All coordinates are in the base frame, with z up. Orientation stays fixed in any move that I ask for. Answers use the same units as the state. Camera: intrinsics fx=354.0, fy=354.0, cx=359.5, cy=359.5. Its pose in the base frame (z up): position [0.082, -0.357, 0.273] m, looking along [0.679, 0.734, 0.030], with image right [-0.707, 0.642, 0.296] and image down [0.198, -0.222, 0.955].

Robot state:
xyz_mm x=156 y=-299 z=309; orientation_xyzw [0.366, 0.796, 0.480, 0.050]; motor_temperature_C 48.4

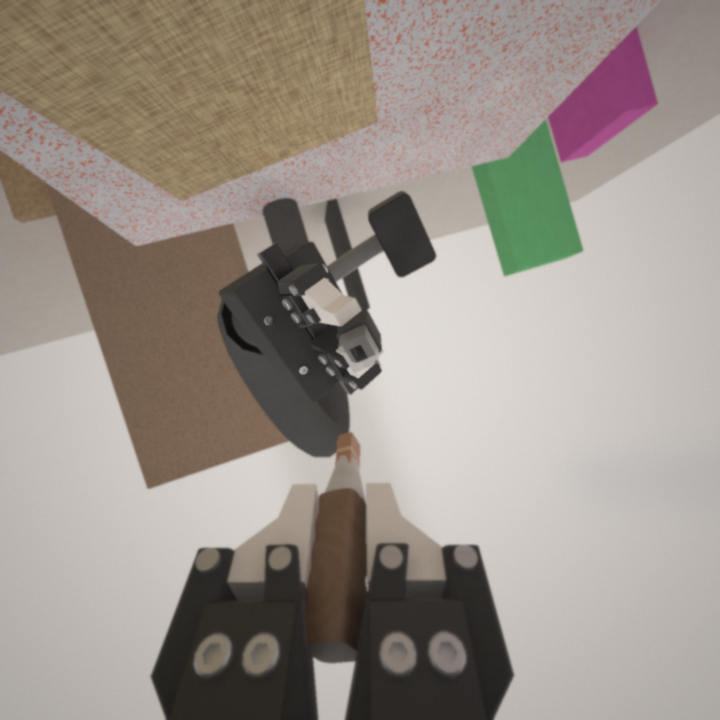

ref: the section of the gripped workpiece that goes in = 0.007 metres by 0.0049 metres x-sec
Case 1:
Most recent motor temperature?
48.4 C

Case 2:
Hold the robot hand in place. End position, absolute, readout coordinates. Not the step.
x=156 y=-299 z=309

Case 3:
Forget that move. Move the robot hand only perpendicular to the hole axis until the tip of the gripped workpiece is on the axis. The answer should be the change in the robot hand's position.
x=-6 y=0 z=-6
